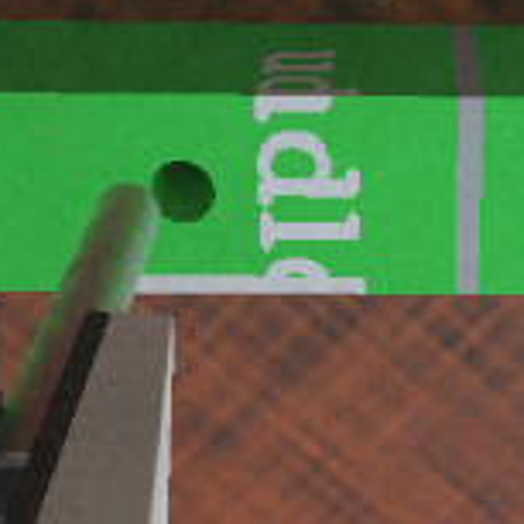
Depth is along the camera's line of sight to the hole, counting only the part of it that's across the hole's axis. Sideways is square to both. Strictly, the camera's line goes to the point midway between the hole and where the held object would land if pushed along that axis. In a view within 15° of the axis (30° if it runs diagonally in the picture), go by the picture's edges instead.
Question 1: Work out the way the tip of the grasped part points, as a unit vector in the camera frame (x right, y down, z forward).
[-0.03, -0.45, 0.89]

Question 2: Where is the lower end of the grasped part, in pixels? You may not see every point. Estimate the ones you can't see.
[127, 213]

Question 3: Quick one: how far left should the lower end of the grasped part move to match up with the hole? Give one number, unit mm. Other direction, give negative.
-4.3

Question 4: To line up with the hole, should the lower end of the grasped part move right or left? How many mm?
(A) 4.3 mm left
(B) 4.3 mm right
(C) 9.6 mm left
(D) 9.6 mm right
B

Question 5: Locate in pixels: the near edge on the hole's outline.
[192, 163]

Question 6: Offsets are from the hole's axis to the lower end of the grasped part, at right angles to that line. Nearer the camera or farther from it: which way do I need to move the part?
Farther from it.

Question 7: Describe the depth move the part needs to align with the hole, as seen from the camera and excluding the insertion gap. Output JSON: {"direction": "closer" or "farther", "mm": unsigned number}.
{"direction": "farther", "mm": 1.9}

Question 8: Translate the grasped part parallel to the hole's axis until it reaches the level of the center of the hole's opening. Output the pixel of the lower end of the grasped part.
[148, 161]

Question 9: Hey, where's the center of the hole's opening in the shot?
[182, 192]

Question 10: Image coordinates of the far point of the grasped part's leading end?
[118, 240]
